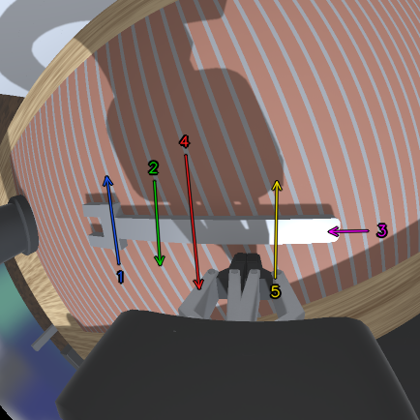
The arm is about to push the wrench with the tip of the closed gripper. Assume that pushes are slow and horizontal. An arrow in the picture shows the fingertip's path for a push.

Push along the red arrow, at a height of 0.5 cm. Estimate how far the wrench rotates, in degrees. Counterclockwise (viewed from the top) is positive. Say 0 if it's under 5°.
-31
